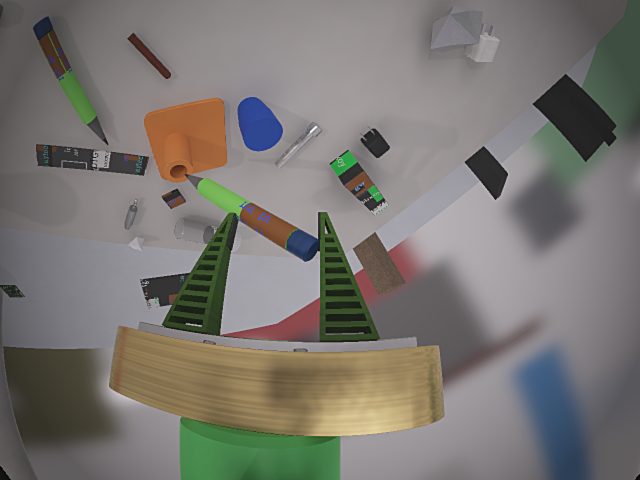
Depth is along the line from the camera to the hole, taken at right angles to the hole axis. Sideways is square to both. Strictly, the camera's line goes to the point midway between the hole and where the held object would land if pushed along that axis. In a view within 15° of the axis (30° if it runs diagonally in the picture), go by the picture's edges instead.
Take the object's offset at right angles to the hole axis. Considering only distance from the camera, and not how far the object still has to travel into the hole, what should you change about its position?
Move it farther from the camera
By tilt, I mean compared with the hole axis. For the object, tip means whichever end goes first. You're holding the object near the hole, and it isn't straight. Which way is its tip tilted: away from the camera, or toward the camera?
away
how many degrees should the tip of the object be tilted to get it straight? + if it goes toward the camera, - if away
+20°
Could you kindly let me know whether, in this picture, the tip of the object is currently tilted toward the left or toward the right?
The tip is tilted toward the left.
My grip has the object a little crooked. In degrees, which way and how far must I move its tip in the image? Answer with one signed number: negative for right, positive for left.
-25°
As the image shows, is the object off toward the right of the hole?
Yes
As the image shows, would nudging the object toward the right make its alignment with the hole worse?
Yes
